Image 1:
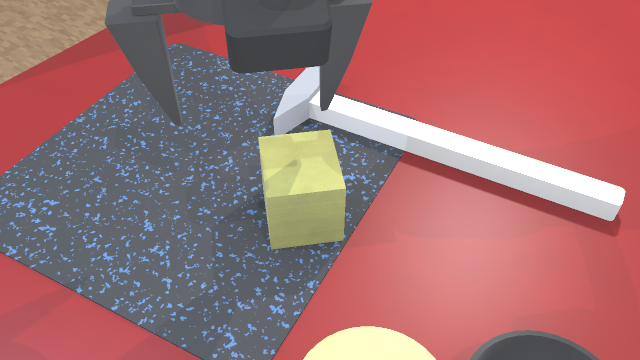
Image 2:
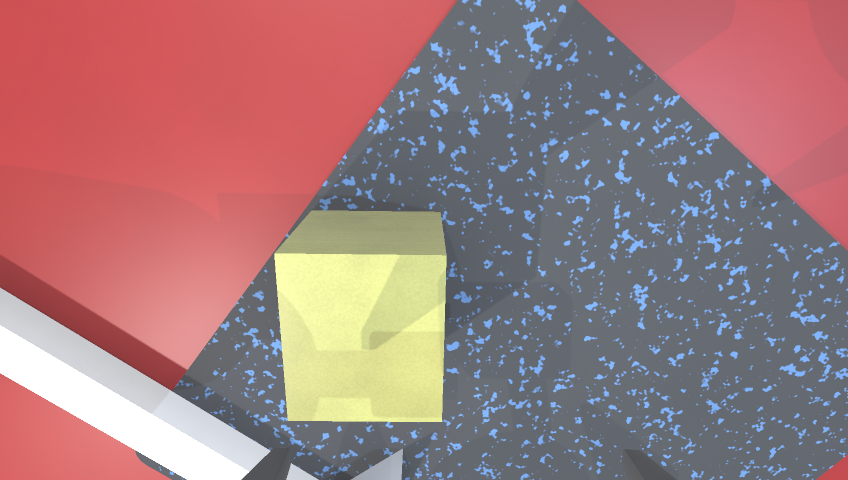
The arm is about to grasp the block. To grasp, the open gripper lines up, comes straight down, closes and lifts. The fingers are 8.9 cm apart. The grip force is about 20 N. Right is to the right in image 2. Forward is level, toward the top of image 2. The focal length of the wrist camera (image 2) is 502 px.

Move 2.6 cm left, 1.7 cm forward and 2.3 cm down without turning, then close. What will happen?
The fingers miss it, and close on air.
